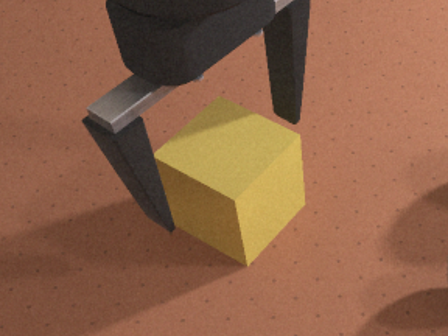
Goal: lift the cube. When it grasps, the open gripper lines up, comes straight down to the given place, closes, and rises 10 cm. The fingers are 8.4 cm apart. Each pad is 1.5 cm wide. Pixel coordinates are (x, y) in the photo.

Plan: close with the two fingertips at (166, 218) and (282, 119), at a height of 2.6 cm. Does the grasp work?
Yes.
